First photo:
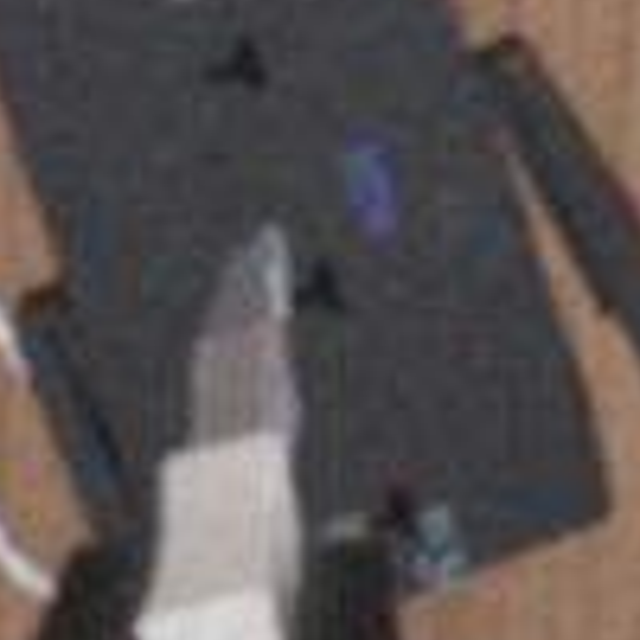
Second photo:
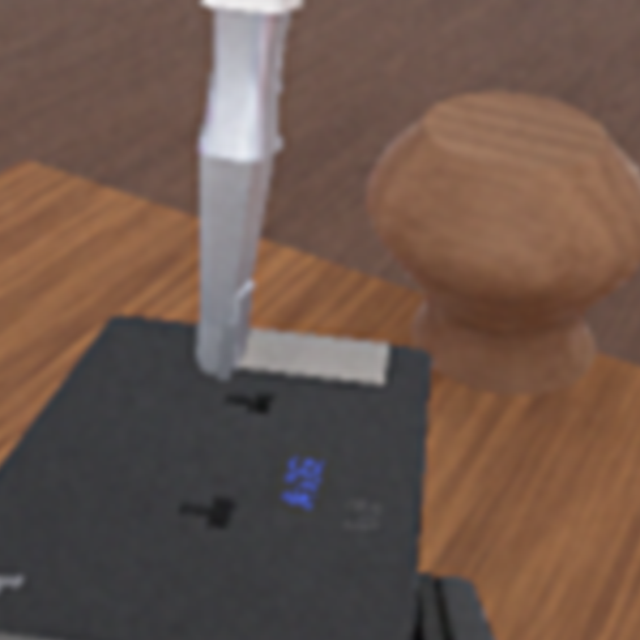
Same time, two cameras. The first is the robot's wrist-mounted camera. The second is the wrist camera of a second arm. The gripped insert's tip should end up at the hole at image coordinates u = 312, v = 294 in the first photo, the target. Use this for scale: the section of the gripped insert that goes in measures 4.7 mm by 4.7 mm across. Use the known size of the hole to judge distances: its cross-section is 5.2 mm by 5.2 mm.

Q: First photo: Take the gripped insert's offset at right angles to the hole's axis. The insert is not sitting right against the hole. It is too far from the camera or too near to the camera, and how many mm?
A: Too near to the camera, by 8.7 mm.
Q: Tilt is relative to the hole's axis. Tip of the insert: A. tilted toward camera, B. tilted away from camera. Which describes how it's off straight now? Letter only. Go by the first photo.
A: B
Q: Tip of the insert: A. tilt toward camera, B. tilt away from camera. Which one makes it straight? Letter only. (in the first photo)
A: A
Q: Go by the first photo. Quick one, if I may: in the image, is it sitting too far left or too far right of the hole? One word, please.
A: left
